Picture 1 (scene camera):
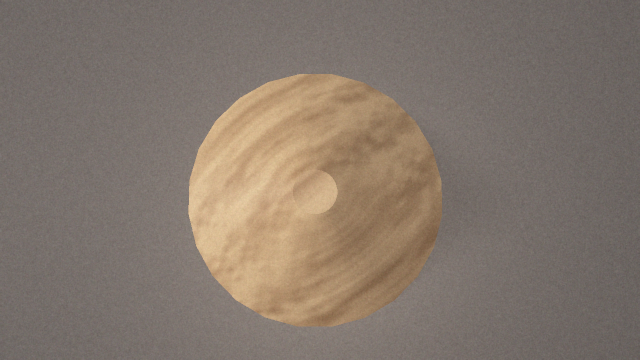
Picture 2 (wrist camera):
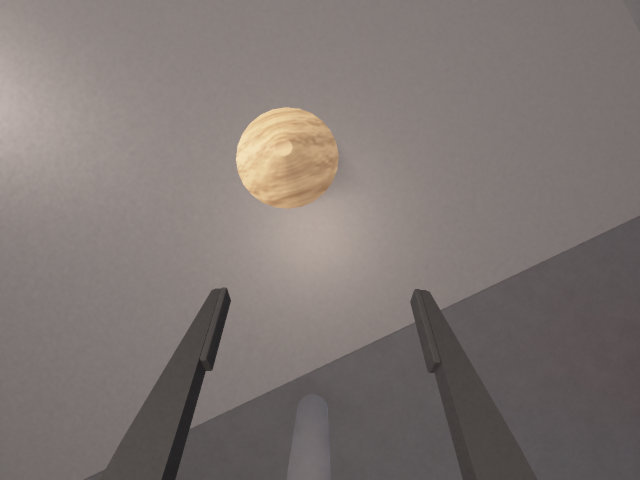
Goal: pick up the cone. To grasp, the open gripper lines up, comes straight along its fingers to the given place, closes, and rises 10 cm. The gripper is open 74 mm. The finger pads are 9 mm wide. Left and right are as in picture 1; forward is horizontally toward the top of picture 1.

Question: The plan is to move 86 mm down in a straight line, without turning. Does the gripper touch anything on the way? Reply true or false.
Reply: false
